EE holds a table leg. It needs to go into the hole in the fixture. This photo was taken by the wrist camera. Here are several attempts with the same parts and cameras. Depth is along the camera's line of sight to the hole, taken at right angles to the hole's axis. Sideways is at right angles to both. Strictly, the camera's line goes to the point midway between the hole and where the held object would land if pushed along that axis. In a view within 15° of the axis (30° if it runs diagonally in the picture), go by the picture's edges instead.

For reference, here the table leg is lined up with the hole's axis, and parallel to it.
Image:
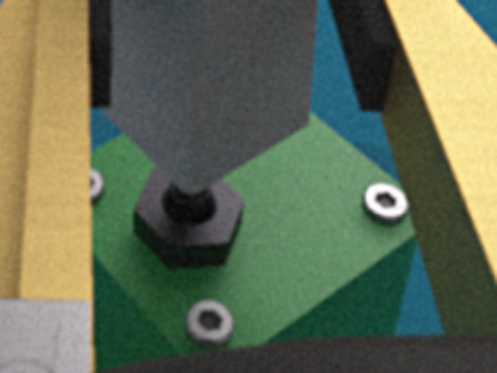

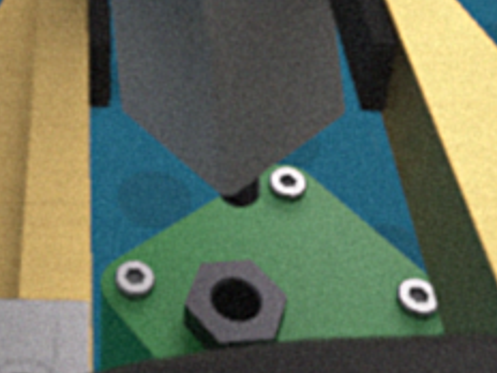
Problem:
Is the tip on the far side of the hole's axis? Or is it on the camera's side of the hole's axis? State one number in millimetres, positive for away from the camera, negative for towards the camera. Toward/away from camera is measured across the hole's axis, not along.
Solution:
-2.1
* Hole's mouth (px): (236, 299)
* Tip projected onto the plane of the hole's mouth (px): (227, 309)

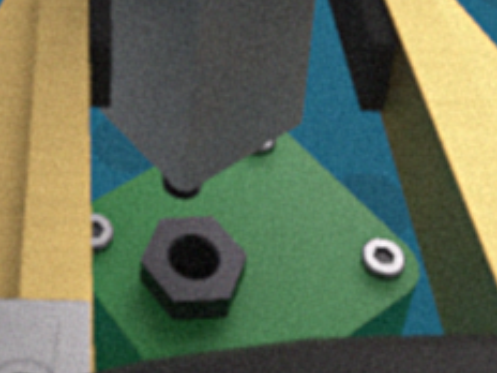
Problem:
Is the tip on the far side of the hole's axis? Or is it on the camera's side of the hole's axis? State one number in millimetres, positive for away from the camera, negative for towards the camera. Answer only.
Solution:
+0.7
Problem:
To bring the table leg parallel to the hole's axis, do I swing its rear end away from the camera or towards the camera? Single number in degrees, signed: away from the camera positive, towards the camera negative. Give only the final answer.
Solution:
-2
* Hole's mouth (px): (193, 256)
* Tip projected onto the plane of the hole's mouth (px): (176, 249)

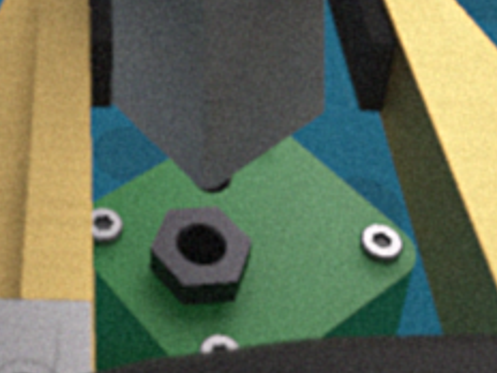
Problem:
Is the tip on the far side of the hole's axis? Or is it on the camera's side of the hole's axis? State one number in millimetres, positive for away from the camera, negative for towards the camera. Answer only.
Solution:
-4.0
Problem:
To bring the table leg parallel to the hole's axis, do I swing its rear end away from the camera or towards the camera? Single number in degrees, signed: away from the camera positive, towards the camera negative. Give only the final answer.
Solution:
+4
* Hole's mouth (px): (201, 244)
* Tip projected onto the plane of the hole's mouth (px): (203, 266)

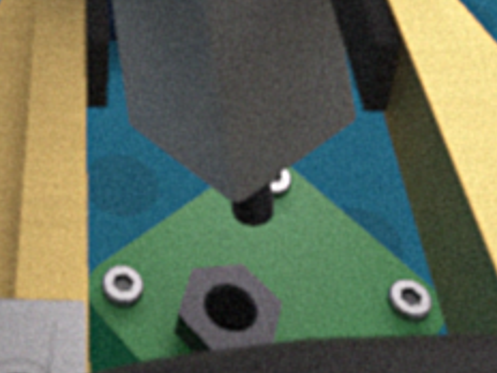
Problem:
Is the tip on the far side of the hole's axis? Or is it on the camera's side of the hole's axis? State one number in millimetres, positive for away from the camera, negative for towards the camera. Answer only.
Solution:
-0.1
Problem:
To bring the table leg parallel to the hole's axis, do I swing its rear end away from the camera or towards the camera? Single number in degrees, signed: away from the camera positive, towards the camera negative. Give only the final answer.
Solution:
-3
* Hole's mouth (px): (230, 307)
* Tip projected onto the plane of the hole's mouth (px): (230, 307)

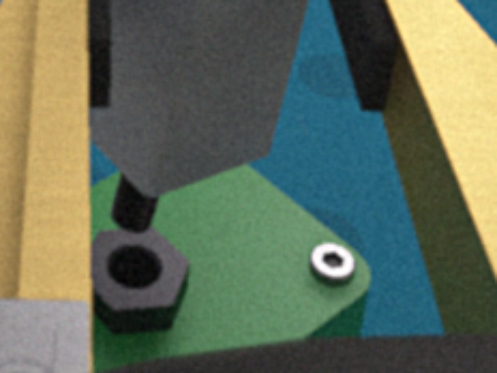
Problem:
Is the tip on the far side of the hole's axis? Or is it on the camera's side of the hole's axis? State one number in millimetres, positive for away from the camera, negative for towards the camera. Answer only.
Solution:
-1.4
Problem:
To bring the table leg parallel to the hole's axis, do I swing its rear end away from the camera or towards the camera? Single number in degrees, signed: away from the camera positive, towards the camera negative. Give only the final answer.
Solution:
-5
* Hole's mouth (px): (134, 266)
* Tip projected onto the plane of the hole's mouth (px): (129, 273)

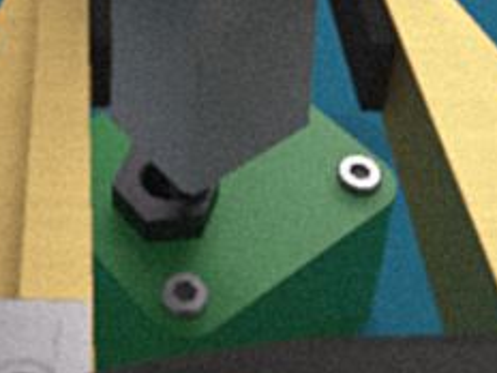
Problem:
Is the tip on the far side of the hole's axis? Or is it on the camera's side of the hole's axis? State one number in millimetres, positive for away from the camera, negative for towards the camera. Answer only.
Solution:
-3.9
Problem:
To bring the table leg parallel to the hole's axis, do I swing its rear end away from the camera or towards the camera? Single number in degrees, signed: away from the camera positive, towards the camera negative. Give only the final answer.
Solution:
-2
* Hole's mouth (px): (166, 178)
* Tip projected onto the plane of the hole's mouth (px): (189, 202)

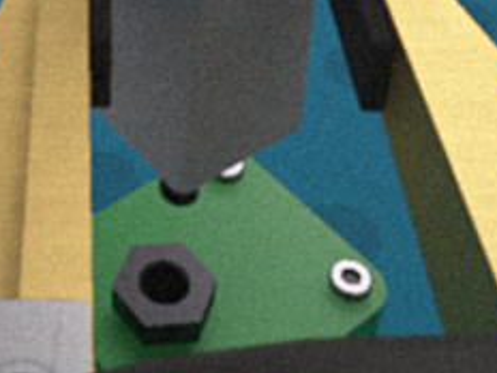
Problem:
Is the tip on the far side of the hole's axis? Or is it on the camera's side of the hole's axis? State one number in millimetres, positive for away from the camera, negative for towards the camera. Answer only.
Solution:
-0.2
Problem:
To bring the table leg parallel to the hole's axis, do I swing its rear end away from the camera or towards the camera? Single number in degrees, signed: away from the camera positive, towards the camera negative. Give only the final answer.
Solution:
0
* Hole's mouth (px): (164, 282)
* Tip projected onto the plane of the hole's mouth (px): (173, 284)
